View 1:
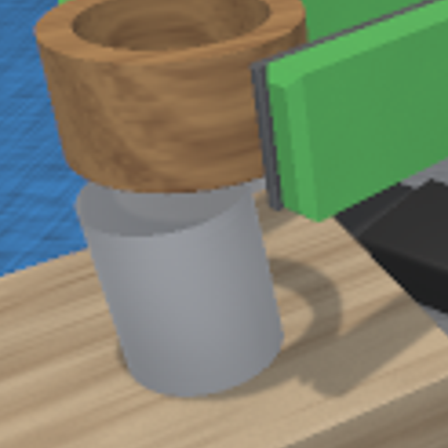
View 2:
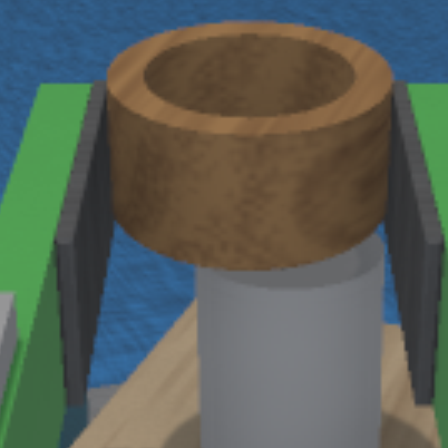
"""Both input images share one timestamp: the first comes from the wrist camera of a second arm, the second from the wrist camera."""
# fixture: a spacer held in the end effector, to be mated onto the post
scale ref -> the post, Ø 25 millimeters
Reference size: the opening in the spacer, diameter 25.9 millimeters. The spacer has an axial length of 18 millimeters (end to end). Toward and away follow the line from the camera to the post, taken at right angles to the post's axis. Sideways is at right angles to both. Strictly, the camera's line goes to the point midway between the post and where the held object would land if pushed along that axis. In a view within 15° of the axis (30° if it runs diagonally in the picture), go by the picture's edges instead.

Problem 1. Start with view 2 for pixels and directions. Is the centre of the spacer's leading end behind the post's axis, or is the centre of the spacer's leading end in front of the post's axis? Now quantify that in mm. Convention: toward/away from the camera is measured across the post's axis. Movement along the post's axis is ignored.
in front, 3.8 mm
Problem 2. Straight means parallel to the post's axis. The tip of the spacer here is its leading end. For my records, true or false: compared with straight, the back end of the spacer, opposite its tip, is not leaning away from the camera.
True
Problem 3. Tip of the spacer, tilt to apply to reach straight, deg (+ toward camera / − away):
5°
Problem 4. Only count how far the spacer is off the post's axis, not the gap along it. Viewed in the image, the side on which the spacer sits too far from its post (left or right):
Left
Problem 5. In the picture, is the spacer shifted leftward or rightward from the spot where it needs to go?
It's shifted leftward.
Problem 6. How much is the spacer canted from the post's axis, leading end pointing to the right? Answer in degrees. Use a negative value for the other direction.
-1
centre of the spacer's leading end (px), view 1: [193, 139]
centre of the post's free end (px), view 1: [163, 189]
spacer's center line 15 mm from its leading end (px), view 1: [176, 36]
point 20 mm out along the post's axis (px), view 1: [128, 63]
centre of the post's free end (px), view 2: [289, 246]
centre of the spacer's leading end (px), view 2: [249, 201]
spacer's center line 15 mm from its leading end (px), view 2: [249, 93]
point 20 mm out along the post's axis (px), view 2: [289, 103]
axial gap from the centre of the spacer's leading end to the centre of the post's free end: 8.2 mm
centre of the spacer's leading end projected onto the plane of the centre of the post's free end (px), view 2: [250, 259]
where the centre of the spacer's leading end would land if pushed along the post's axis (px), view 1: [206, 189]
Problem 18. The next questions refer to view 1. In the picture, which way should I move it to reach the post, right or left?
left
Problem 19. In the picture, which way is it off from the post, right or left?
right
